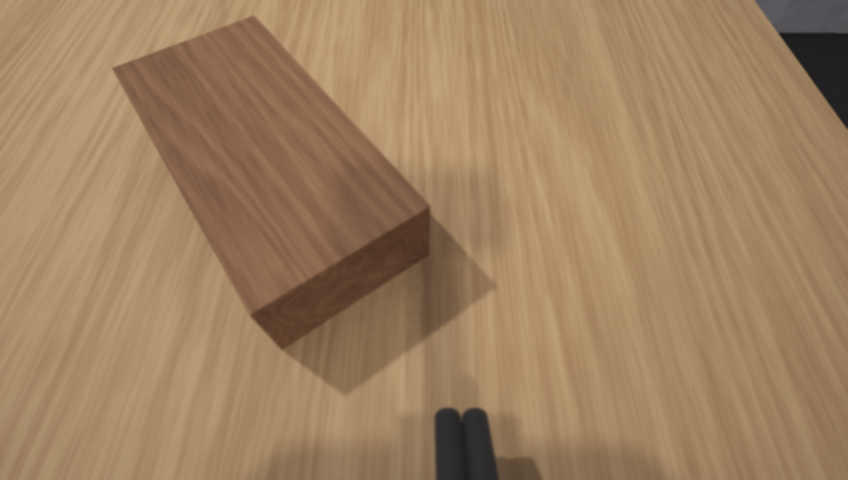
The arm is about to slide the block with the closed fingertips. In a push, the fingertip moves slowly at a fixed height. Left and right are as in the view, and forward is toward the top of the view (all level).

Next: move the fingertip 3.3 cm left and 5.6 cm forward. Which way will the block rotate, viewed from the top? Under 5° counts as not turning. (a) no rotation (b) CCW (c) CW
a

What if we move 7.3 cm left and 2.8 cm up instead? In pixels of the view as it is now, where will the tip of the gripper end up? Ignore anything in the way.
(131, 399)

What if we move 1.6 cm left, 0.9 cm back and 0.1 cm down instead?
(401, 459)
